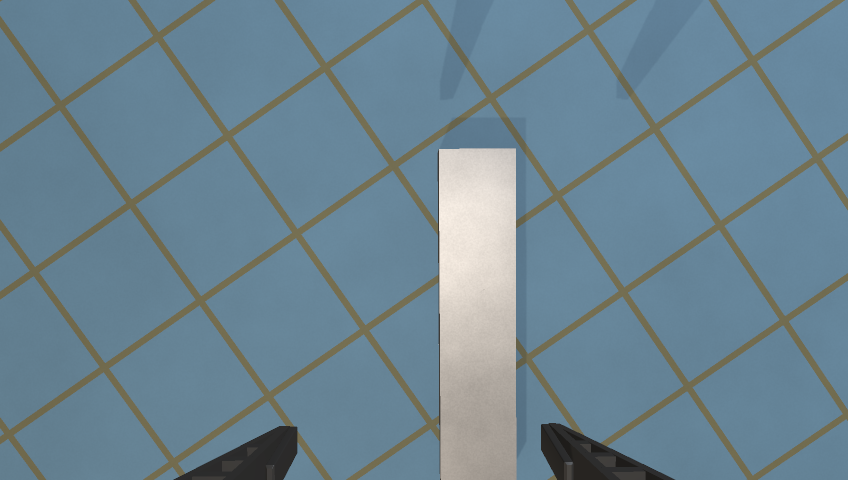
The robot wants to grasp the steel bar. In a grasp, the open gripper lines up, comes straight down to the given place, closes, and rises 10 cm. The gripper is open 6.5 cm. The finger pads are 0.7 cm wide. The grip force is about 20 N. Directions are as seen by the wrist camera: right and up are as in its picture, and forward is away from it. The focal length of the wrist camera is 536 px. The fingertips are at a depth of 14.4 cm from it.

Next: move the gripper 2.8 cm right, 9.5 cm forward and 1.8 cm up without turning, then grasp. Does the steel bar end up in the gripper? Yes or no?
Yes

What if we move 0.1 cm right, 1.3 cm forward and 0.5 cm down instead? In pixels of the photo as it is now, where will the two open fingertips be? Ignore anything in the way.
(310, 438) and (533, 436)

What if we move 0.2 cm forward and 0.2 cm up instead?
(299, 427) and (538, 425)
